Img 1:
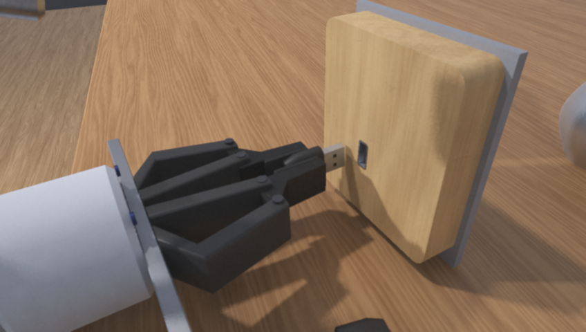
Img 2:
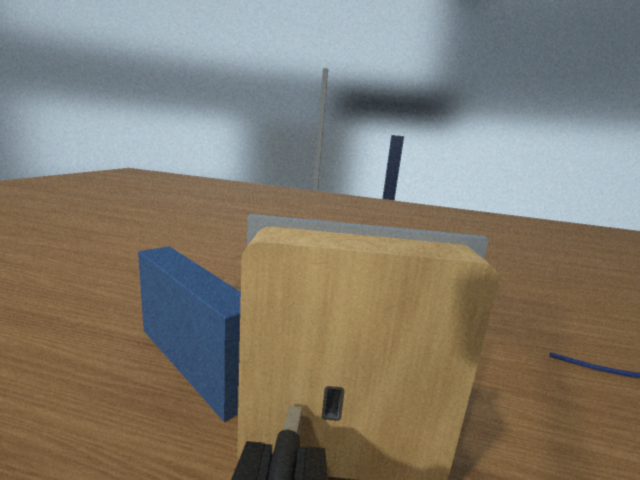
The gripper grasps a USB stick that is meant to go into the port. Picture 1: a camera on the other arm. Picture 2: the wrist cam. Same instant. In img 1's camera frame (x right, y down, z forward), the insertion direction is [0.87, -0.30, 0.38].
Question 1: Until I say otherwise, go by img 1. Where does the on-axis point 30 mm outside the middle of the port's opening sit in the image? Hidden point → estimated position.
(307, 174)
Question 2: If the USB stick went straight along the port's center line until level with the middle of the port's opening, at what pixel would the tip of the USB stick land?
(346, 153)
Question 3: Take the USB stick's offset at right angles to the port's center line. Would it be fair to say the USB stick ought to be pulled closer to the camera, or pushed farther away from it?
pulled
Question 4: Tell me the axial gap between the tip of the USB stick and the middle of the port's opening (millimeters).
2
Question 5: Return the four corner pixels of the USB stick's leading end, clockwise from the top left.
(339, 142), (344, 146), (345, 166), (340, 161)
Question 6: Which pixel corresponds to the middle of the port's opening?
(362, 155)
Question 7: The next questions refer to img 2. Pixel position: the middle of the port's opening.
(332, 403)
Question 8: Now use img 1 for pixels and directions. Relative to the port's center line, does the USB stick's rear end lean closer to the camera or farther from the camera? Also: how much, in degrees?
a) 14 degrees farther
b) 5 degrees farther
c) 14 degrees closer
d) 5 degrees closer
b
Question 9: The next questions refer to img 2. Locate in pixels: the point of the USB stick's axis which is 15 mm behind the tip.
(286, 458)
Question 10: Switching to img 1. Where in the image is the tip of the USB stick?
(342, 154)
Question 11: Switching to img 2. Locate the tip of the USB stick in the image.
(294, 419)
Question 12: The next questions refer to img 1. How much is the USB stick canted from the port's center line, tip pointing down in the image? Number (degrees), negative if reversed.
0
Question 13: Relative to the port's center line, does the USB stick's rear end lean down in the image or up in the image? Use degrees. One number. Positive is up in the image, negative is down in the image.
0
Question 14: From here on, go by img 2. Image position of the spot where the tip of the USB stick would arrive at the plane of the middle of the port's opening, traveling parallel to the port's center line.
(295, 414)
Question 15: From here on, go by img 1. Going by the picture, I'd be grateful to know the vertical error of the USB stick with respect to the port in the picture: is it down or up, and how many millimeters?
Up, 4 mm
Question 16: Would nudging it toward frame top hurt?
Yes
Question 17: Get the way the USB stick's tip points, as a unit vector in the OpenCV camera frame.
[0.90, -0.32, 0.30]
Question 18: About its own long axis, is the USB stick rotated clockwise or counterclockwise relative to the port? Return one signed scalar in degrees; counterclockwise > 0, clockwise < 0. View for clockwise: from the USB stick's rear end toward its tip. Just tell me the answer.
1
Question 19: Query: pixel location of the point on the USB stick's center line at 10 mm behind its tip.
(325, 160)
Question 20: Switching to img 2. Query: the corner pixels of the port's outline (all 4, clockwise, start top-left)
(327, 388), (341, 389), (338, 418), (324, 417)
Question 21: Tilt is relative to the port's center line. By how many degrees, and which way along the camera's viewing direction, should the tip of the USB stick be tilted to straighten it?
3° away from the camera
